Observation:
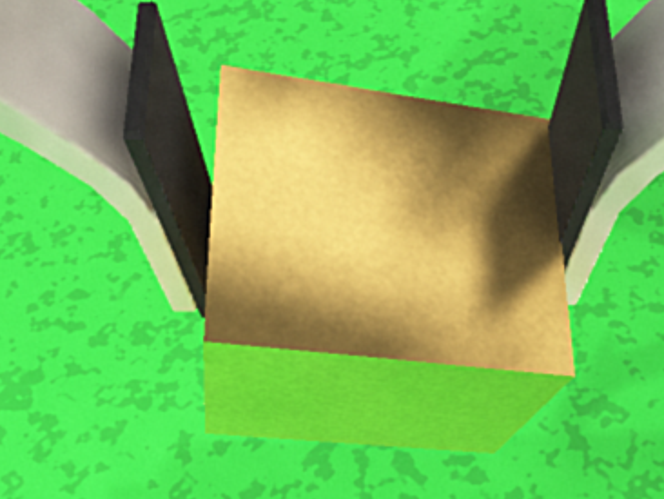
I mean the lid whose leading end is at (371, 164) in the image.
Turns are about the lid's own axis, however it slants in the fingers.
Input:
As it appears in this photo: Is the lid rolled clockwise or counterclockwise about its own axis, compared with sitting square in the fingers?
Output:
clockwise
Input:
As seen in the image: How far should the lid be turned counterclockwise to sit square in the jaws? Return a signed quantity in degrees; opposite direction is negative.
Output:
12
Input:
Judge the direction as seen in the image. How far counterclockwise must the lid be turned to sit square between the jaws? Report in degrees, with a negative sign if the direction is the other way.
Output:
12
